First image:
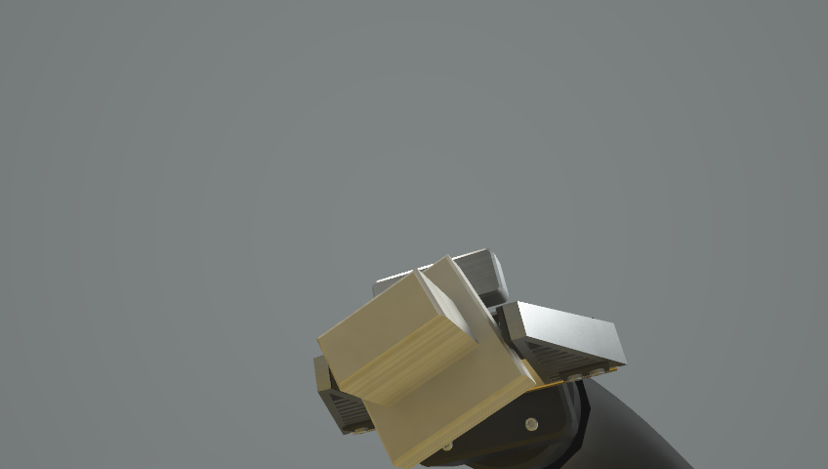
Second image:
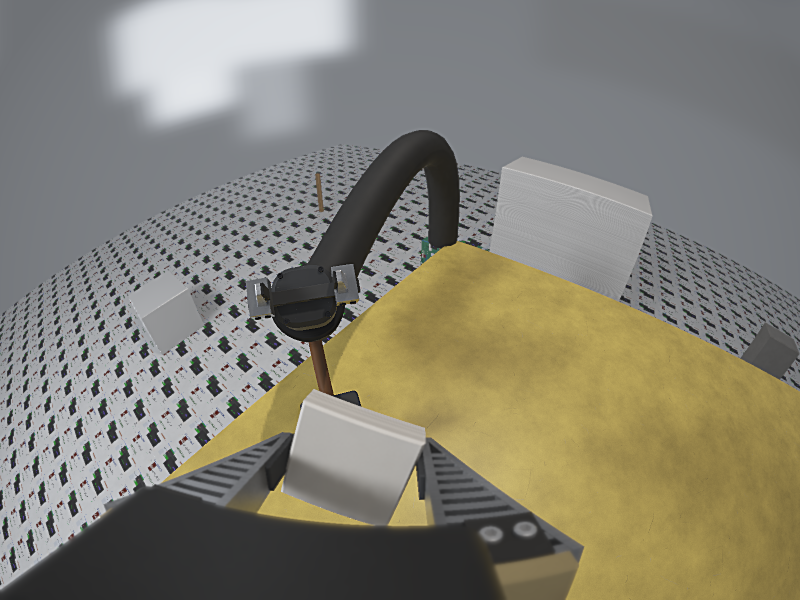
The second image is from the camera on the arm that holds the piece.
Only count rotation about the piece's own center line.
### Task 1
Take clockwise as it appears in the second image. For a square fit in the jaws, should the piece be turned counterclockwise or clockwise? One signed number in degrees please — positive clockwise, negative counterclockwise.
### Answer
-19
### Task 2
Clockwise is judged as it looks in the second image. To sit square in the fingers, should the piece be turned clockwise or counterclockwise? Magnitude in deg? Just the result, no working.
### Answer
counterclockwise, 19°
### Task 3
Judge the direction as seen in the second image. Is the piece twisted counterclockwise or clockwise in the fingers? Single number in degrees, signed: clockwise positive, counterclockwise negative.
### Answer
19
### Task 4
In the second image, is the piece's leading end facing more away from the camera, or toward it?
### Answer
away
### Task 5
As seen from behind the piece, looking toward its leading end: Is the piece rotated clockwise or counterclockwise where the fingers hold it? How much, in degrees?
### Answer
clockwise, 19°
